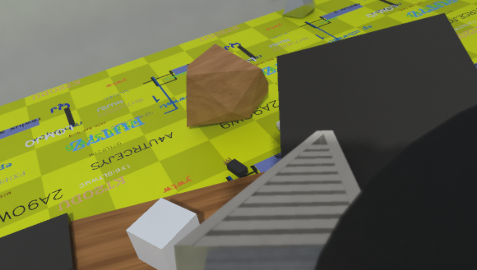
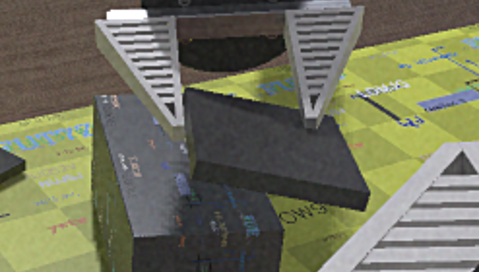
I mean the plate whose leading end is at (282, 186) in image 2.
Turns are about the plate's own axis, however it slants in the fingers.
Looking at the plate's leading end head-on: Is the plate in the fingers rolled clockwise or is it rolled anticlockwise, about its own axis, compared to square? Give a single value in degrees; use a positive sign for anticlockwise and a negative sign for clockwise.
-16

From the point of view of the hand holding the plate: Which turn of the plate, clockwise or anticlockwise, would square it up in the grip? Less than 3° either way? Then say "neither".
clockwise

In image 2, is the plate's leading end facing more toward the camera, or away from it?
toward

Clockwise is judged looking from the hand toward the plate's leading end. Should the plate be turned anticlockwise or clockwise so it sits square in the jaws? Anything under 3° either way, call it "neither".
clockwise
